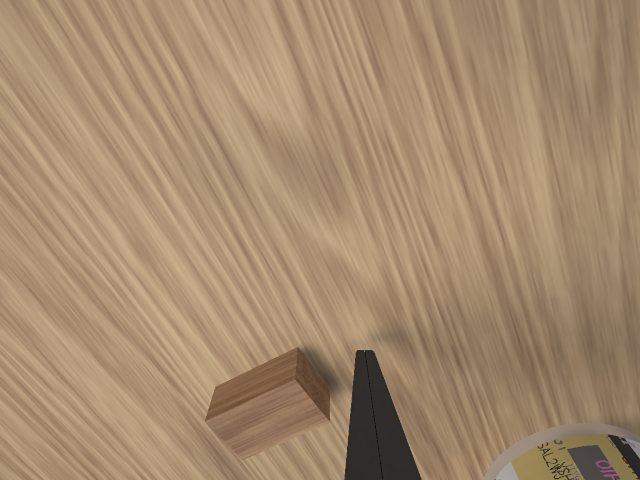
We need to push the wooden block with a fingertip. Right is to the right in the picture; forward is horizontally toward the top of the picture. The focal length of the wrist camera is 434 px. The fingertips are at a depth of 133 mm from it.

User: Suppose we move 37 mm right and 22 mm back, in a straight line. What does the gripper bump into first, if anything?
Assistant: Nothing

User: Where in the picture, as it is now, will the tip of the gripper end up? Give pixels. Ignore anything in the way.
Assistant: (475, 408)

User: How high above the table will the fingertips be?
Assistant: 9 mm
